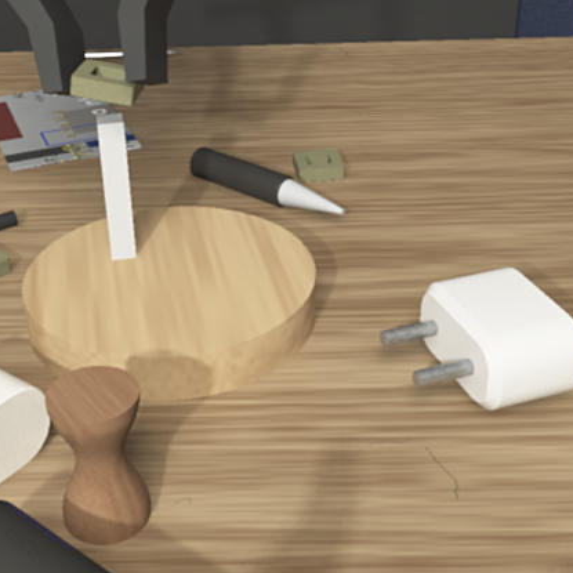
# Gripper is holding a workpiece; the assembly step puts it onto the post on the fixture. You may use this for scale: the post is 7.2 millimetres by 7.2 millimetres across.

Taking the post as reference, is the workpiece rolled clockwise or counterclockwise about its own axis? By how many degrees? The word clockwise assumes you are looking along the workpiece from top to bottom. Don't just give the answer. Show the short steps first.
Across its bottom, its midline runs from [77, 86] to [138, 97]
Matched to the post, that would run from [76, 89] to [138, 94]
So it's rolled about 17° clockwise
Answer: Clockwise, 17 deg
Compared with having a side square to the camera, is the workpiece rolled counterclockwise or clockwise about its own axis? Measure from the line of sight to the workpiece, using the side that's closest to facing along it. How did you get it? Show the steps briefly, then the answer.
Across its bottom, its midline runs from [77, 86] to [138, 97]
Square to the camera, that would run from [76, 88] to [139, 95]
So it's rolled about 12° clockwise
Answer: Clockwise
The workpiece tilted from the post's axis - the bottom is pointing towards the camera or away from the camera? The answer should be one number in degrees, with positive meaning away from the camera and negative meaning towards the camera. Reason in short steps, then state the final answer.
Bottom at [107, 92]
10 mm back along its center line: [111, 57]
If it were straight, that would be at [104, 57]
The difference has a component of 0.1 px away from the camera
At about 1.15 px/mm, that's 0.1 / 1.15 = 0.1 mm
Its top leans asin(0.1 / 10) = 1° that way, so its bottom points towards the camera
Answer: -1
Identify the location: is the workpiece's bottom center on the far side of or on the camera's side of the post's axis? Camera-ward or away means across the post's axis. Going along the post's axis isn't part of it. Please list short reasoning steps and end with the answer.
Bottom at [107, 92], post at [109, 118]
Gap along the axis ≈ 9.2 mm
Pushed straight on, it lands at [111, 123]
Its miss has a component of 4.2 px towards the camera
Scale that way ≈ 1.31 px/mm
Offset = 4.2 / 1.31 = 3.2 mm
Answer: Camera's side
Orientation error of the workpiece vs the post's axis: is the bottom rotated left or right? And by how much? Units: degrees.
Left, 11 deg
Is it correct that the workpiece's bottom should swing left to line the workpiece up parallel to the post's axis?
No
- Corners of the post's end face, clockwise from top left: [96, 115], [121, 113], [123, 122], [97, 124]
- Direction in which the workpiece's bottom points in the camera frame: [-0.15, 0.88, 0.44]
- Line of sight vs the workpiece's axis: 71 deg
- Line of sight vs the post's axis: 69 deg
